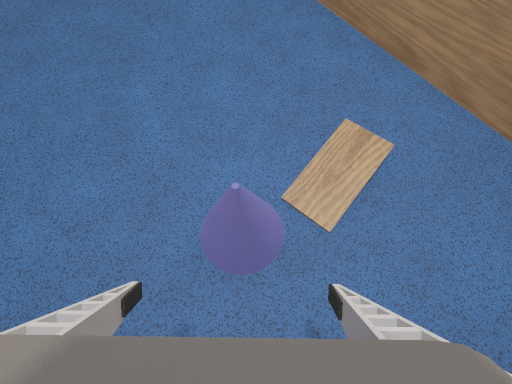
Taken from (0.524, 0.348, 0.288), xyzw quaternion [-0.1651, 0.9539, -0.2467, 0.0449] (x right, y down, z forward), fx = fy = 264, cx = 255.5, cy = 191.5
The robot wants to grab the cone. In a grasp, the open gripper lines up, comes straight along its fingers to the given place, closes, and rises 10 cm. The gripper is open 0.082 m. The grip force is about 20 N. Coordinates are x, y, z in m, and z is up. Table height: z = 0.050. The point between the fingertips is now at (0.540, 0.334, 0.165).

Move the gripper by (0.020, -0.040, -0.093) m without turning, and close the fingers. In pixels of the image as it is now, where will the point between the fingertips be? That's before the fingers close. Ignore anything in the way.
(239, 252)

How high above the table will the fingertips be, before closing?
0.022 m

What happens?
It slips out as the fingers close.

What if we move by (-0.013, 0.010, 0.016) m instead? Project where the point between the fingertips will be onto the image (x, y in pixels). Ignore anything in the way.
(255, 322)

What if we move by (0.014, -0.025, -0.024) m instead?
(232, 244)
